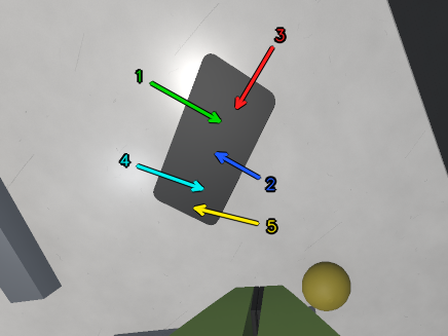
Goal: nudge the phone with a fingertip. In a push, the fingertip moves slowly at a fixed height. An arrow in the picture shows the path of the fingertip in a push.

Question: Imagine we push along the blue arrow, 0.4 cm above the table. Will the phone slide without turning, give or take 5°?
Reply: Yes
